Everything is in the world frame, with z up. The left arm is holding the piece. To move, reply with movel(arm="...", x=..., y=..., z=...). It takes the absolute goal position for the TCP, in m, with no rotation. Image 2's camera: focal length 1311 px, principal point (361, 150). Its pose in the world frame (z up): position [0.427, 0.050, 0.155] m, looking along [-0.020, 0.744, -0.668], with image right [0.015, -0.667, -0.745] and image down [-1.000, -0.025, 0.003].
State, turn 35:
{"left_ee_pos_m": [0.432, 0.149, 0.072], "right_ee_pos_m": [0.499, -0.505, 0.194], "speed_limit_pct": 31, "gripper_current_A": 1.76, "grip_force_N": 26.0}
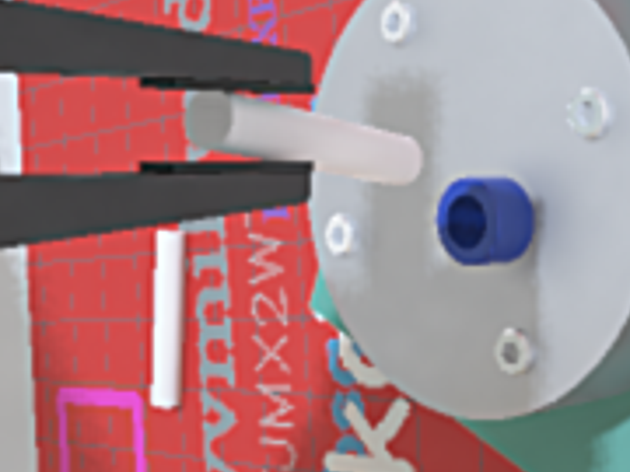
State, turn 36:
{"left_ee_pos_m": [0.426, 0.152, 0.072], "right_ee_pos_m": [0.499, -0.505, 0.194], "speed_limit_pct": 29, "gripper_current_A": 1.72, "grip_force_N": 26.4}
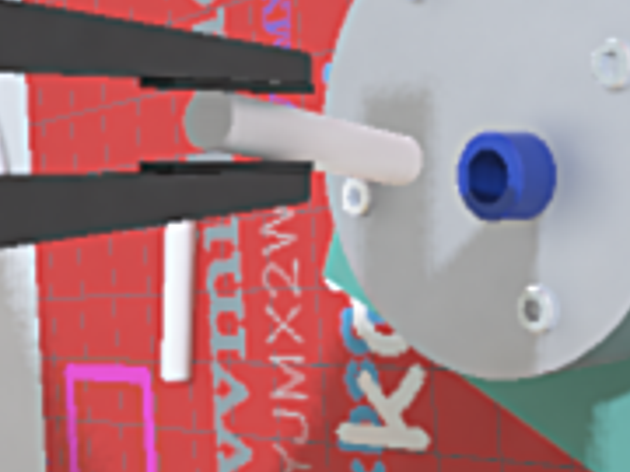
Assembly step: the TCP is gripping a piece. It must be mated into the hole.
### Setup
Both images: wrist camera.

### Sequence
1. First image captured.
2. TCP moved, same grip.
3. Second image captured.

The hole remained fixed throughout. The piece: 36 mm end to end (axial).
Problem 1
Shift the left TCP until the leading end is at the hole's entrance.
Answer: movel(arm="left", x=0.424, y=0.155, z=0.054)
